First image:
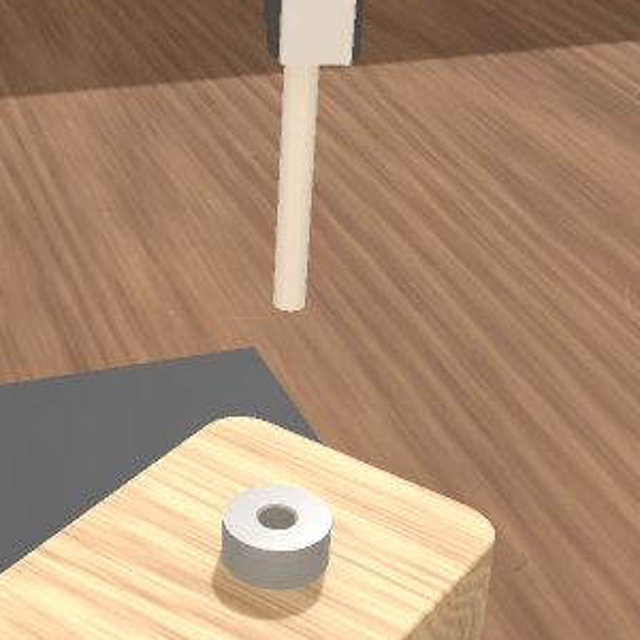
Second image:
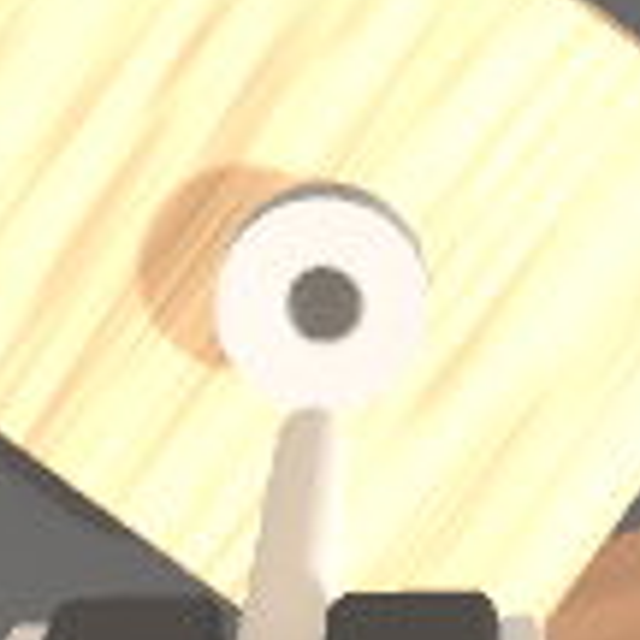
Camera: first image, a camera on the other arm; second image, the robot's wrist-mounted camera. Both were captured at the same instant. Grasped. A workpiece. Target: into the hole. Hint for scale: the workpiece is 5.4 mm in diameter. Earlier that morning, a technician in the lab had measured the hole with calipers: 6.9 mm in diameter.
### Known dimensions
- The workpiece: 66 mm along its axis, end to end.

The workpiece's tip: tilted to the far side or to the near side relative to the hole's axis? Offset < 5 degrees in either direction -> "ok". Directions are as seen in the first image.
ok

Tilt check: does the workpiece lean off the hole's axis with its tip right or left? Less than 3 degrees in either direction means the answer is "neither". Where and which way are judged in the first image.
neither
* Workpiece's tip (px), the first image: (289, 303)
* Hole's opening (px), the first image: (276, 516)
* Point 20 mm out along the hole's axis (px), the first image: (281, 424)
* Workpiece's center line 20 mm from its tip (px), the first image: (294, 195)
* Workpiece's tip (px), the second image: (311, 443)
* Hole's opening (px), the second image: (322, 305)
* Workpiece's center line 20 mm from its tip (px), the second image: (299, 532)
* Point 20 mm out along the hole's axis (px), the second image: (313, 359)
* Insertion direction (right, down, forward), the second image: [0.00, 0.01, 1.00]
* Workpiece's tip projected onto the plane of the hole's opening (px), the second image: (330, 307)
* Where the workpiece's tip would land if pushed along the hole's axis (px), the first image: (277, 514)

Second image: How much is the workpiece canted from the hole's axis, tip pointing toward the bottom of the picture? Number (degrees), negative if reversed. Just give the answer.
0
